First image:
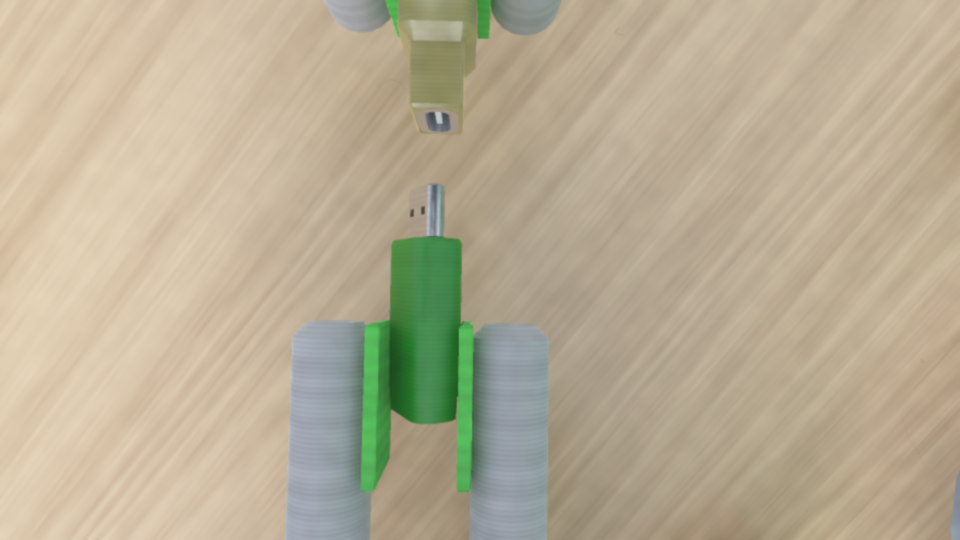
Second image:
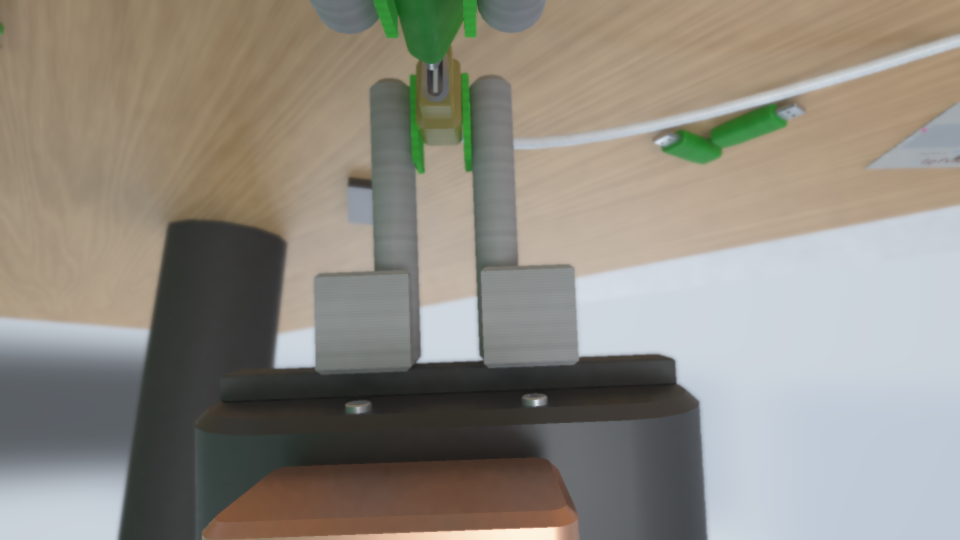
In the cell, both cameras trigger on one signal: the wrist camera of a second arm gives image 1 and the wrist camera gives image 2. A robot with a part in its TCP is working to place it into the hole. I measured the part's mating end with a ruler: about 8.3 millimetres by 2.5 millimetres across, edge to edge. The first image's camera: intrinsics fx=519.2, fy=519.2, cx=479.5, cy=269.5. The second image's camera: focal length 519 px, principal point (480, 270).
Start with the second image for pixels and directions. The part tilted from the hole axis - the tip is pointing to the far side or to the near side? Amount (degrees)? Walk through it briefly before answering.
If it were straight, the part would be seen about 26° from end-on
It's seen about 26° from end-on
Its tail end leans 26 - 26 = 0°
So: 0°

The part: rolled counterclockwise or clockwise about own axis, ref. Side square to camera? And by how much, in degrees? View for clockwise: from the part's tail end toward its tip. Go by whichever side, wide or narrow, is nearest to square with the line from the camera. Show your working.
Across its tip, its midline runs from (433, 46) to (445, 53)
Square to the camera, that would run from (432, 50) to (446, 49)
So it's rolled about 36° clockwise
So: Clockwise, 36°

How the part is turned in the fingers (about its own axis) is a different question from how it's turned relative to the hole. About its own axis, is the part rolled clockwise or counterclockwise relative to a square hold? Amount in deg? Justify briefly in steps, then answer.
Across its tip, its midline runs from (433, 46) to (445, 53)
Square in the fingers, that would run from (432, 50) to (446, 49)
So it's rolled about 28° clockwise
So: Clockwise, 28°

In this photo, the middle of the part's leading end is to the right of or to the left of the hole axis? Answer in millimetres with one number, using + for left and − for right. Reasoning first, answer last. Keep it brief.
Tip at (439, 49), hole at (435, 74)
Gap along the axis ≈ 8.7 mm
Pushed straight in, it lands at (442, 70)
Its miss has a component of 7.8 px right
Scale that way ≈ 5.09 px/mm
Offset = 7.8 / 5.09 = 1.5 mm
So: -1.5

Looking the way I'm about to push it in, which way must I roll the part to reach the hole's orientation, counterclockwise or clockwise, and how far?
Counterclockwise, 28°.

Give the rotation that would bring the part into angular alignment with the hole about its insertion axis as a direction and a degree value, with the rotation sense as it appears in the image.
anticlockwise 28 deg
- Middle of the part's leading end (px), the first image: (426, 187)
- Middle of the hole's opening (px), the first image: (438, 122)
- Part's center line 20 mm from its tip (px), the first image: (423, 337)
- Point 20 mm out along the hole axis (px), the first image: (435, 272)
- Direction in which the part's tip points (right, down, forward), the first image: [0.02, -1.00, 0.01]
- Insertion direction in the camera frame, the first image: [0.02, -1.00, 0.01]
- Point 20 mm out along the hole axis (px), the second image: (425, 20)
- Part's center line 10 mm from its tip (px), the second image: (435, 20)
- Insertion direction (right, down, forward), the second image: [-0.01, 0.05, 1.00]
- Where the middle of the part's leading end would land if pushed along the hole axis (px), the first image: (427, 123)

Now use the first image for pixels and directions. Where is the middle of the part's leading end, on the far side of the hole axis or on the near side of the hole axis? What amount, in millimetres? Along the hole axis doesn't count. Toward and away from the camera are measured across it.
Far side, 0.8 mm

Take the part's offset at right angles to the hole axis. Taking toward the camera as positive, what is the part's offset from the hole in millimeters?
-0.8 mm
